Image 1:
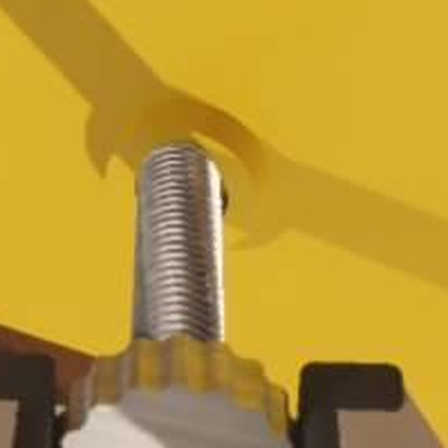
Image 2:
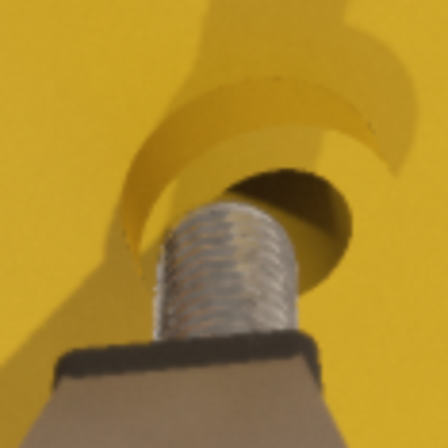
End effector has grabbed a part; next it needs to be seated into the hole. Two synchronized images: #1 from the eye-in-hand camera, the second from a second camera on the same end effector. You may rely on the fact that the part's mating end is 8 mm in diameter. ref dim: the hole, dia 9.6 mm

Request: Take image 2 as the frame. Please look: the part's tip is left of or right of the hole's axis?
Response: Left
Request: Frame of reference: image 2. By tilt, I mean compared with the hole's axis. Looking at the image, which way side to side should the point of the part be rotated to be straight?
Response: Left
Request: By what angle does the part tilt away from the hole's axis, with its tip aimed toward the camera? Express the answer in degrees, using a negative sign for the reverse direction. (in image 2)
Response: -16.5
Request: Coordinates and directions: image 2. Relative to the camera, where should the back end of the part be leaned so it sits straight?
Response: Away from the camera
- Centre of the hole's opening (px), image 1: (180, 193)
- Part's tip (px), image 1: (178, 177)
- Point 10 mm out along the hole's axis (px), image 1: (155, 256)
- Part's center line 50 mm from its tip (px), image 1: (176, 445)
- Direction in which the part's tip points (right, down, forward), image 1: [0.03, -0.51, 0.86]
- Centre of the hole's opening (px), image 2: (271, 238)
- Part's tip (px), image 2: (227, 261)
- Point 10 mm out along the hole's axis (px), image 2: (317, 343)
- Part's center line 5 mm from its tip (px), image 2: (226, 298)
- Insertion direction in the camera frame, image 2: [-0.22, -0.66, 0.72]
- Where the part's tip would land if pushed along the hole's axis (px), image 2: (221, 248)
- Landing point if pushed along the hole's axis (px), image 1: (181, 169)
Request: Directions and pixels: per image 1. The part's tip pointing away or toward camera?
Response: away
